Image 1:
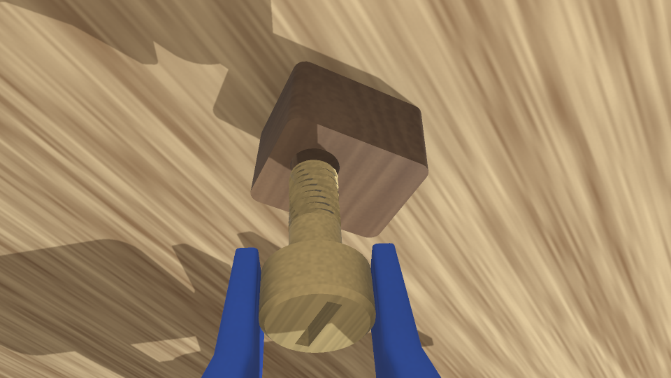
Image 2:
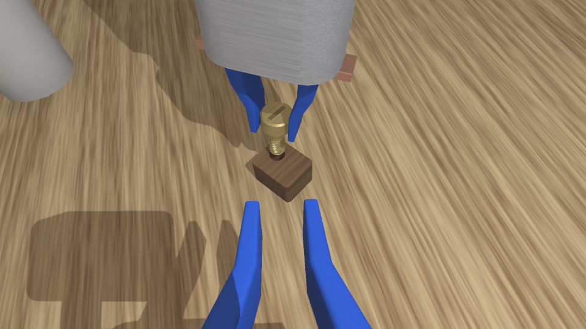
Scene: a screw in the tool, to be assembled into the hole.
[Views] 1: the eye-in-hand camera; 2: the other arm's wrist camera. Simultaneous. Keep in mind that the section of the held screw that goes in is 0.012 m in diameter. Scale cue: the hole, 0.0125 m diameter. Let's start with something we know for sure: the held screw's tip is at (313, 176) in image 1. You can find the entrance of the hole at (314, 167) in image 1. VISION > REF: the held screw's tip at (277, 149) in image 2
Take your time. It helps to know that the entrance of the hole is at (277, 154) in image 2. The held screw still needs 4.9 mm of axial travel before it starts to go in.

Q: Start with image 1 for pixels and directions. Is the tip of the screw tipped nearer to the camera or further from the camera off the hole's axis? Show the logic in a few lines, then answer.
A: Tip at (313, 176)
30 mm back along its center line: (316, 275)
If it were straight, that would be at (305, 277)
The difference has a component of 2.3 px nearer to the camera
At about 2.86 px/mm, that's 2.3 / 2.86 = 0.8 mm
Its tail end leans asin(0.8 / 30) = 2° that way, so its tip points further from the camera
=> further

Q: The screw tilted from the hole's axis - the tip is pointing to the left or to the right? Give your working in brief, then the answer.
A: Tip at (313, 176)
30 mm back along its center line: (316, 275)
If it were straight, that would be at (305, 277)
The difference has a component of 10.5 px to the right
At about 4.82 px/mm, that's 10.5 / 4.82 = 2.2 mm
Its tail end leans asin(2.2 / 30) = 4° that way, so its tip points to the left
=> left

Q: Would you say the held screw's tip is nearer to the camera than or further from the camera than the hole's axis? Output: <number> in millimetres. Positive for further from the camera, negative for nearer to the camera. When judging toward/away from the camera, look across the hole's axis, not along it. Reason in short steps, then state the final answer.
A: Image 1: tip at (313, 176), hole at (314, 167)
Image 2: tip at (277, 149), hole at (277, 154)
Let g be the gap along the axis, d the offset away from image 1's camera, and s the offset to the right in image 1
s ≈ -0.2 mm
In image 1 it looks 2.4 mm out along the axis: 0.69 g + 0.73 d = 2.4
In image 2 it looks 3.9 mm out along the axis: 0.58 g - 0.71 d - 0.39 s = 3.9
Solving: g = 4.9 mm, d = -1.4 mm
=> -1.4
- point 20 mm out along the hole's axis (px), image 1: (310, 227)
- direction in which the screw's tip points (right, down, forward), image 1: [-0.05, -0.70, 0.72]
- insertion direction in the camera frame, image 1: [0.03, -0.71, 0.70]
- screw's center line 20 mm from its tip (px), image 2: (277, 133)
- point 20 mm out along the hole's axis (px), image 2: (275, 138)
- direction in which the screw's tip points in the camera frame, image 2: [-0.03, 0.55, 0.83]
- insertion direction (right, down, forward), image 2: [0.04, 0.55, 0.83]
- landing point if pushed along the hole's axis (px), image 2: (277, 152)
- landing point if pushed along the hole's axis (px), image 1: (314, 163)

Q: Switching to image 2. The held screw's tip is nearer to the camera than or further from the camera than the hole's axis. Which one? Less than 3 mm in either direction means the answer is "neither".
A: neither

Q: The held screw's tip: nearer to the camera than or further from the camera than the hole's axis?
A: further

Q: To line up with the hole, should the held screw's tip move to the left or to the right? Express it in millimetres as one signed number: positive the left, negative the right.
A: 0.5

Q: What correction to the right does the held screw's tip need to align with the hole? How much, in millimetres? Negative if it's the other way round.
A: -0.5
